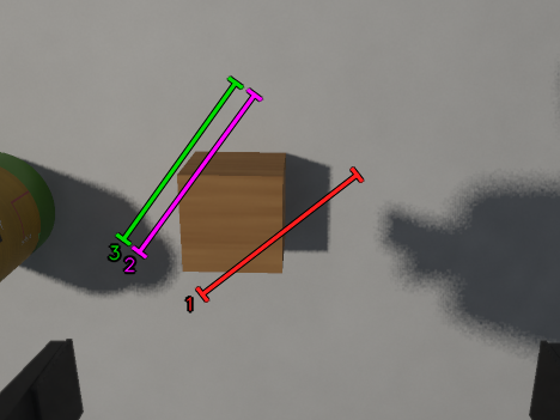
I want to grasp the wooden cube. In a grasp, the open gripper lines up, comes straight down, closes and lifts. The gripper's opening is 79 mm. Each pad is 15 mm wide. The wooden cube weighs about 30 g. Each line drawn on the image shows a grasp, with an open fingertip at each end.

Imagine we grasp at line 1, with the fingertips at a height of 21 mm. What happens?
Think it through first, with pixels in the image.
Open fingertips: (202, 294) and (356, 174)
Way in: clear.
The fingers overlap it by 16 mm from their tips.
They meet a corner or a slope.
That's too steep for friction to hold.
Answer: It slips out as the fingers close.
